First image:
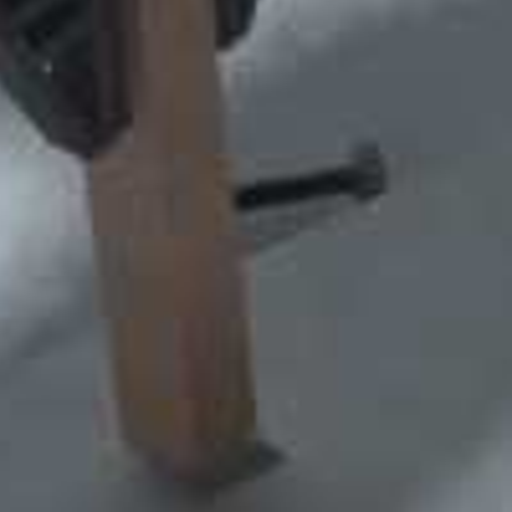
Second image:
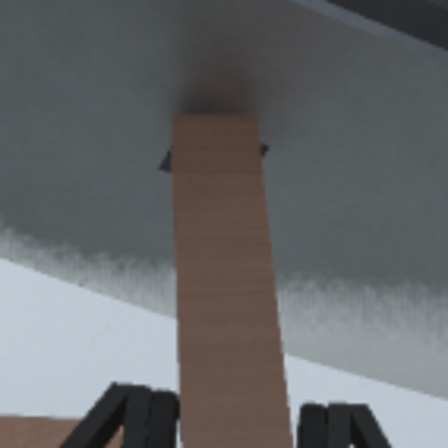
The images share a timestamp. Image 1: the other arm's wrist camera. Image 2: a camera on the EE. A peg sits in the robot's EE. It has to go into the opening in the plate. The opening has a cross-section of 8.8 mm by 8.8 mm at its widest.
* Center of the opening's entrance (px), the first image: (217, 456)
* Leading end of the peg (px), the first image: (190, 436)
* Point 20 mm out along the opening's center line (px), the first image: (180, 261)
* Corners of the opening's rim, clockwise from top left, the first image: (147, 451), (235, 408), (288, 460), (198, 504)
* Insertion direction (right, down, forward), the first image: [0.11, 0.64, 0.76]
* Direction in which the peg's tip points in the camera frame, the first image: [0.07, 0.75, 0.66]
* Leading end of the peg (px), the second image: (213, 146)
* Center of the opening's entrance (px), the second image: (213, 158)
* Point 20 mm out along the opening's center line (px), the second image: (190, 318)
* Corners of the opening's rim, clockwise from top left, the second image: (189, 116), (270, 146), (235, 197), (157, 168)
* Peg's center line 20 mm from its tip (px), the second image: (223, 302)
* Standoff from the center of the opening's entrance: 1 mm
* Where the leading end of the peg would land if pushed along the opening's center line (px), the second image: (214, 139)
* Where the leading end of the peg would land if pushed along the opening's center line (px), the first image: (192, 445)
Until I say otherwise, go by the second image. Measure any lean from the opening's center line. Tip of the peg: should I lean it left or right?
Right.
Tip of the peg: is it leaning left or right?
Left.
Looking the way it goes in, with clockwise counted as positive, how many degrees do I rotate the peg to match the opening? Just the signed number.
+21.6
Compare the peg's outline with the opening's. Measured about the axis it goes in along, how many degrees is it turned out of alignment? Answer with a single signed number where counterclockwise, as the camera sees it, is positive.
+21.6 degrees
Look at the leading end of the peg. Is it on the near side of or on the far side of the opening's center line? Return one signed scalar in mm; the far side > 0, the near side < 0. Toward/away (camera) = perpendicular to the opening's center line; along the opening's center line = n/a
-3
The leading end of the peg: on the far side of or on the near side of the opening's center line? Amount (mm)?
Near side, 3 mm
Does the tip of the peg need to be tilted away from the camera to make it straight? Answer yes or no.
no
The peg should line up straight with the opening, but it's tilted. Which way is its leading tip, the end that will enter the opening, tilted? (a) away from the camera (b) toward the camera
a
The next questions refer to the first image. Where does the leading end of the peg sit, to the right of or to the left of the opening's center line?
Left
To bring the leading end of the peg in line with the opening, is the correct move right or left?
Right
